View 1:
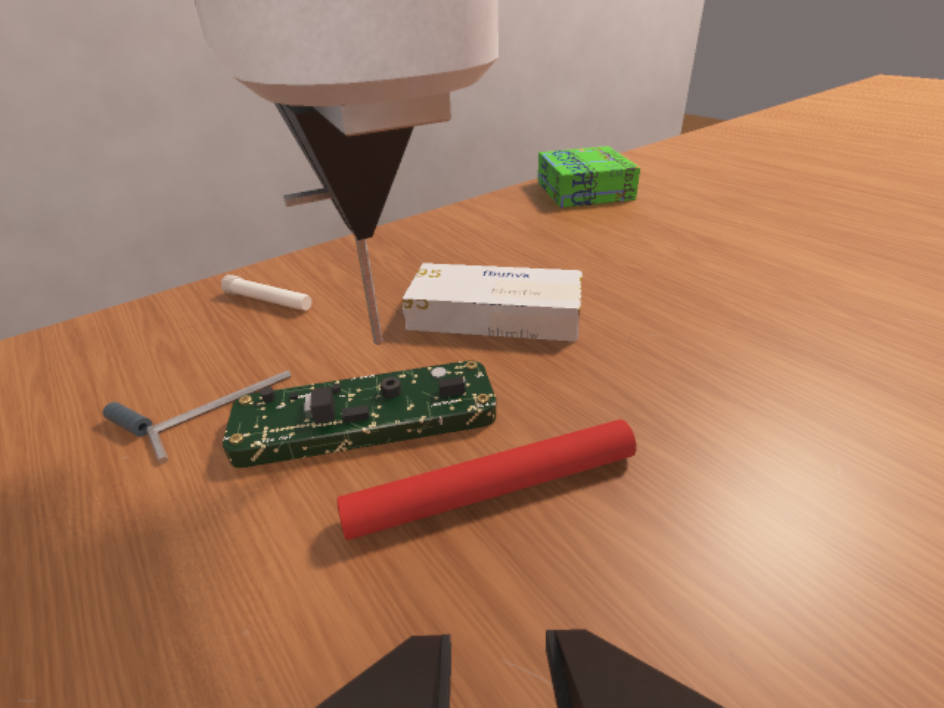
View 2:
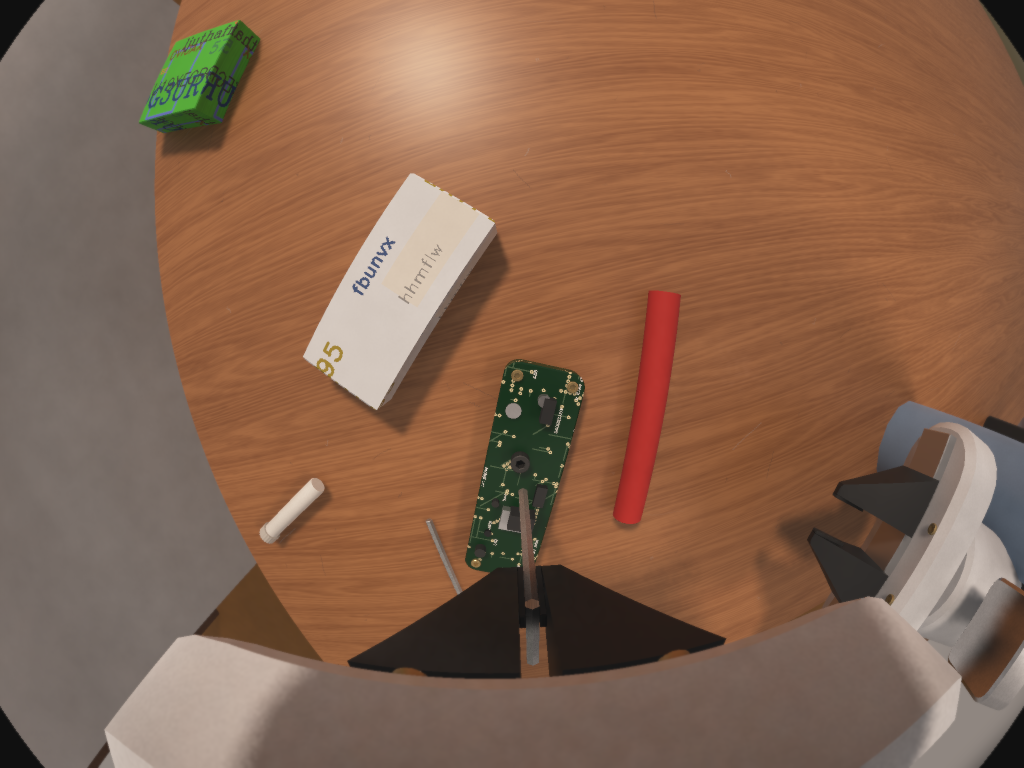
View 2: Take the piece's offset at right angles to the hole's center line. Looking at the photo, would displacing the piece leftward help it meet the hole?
Yes
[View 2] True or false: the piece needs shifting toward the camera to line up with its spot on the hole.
True
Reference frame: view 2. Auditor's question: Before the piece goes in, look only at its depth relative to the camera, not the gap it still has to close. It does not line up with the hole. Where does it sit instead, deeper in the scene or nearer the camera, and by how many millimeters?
Deeper in the scene, 2 mm
